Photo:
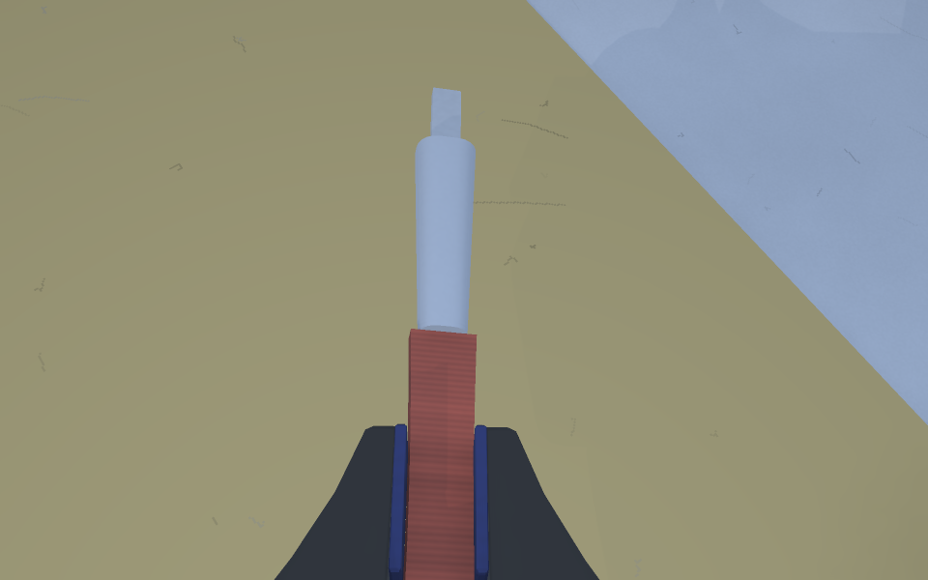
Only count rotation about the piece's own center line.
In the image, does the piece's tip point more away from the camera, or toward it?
Away
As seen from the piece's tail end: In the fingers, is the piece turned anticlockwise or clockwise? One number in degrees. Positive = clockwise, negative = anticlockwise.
8
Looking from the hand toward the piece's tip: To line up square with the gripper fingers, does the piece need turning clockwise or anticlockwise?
Anticlockwise
